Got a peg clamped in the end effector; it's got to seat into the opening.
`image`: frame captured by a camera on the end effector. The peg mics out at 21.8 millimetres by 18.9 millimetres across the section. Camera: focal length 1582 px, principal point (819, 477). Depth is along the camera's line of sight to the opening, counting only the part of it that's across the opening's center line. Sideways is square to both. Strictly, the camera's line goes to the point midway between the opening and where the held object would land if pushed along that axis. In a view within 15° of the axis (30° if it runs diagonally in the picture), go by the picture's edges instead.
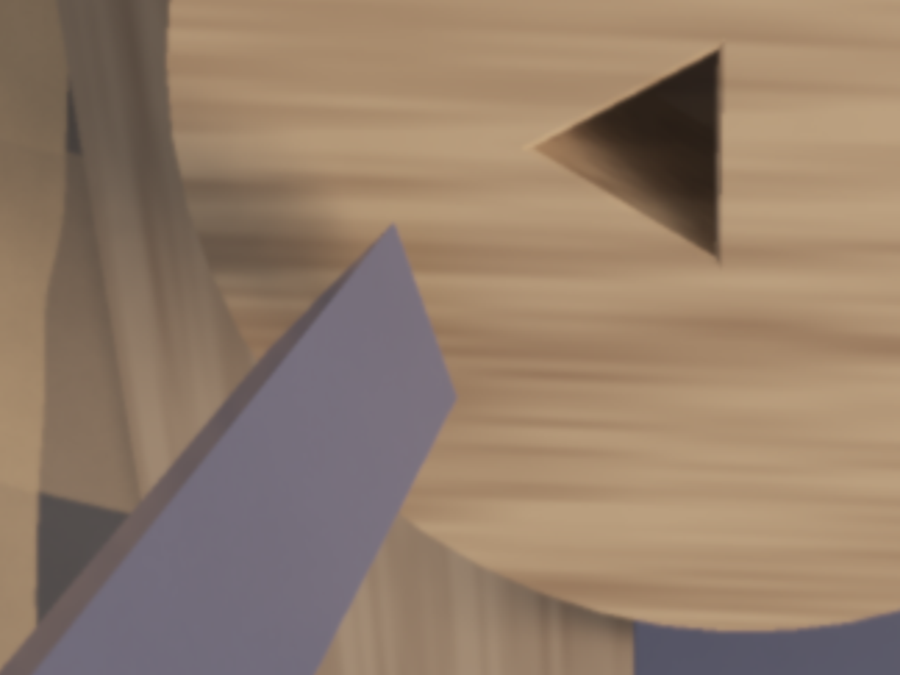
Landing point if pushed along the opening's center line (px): (390, 299)
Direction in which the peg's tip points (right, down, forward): [0.00, -0.45, 0.89]
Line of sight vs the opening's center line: 17 degrees
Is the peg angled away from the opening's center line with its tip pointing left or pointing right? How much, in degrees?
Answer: 1 degree right
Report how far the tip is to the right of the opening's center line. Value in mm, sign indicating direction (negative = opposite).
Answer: -18.9
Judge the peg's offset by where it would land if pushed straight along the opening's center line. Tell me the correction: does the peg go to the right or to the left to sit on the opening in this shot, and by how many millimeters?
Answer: To the right, 18.9 millimeters
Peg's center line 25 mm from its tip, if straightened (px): (313, 415)
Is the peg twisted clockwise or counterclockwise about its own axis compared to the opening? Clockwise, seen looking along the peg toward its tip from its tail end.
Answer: Counterclockwise
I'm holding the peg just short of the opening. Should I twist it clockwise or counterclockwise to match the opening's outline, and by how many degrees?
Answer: Clockwise, 15 degrees.
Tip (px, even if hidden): (375, 321)
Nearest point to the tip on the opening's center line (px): (648, 173)
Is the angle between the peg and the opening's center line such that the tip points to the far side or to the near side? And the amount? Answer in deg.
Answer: 1 degree to the far side
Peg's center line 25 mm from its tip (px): (312, 411)
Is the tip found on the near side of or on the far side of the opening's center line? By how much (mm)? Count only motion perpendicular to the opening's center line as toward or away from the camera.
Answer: 31.4 mm to the far side
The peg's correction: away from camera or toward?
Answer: Toward the camera.
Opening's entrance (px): (654, 154)
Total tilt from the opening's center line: 1 degree
